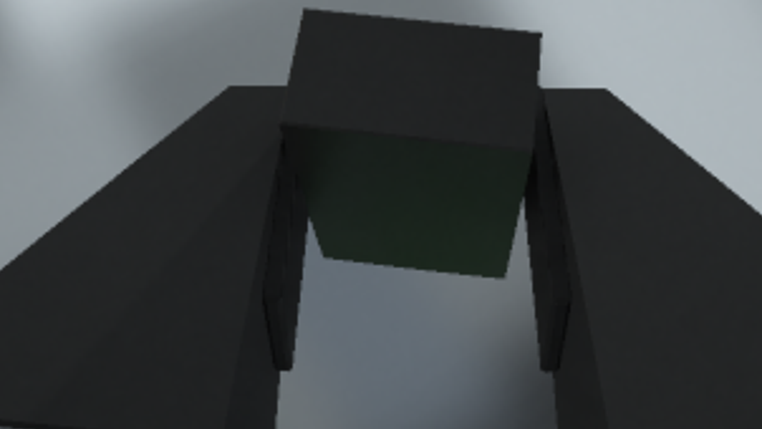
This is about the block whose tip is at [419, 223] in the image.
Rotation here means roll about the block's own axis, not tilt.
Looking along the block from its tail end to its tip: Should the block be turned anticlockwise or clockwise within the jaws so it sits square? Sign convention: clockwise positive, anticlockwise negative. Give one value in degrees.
-7
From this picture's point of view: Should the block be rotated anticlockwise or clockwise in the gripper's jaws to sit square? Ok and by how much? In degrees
7° anticlockwise
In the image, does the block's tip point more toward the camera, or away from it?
away
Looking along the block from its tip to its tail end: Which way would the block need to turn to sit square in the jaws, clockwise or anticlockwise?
clockwise
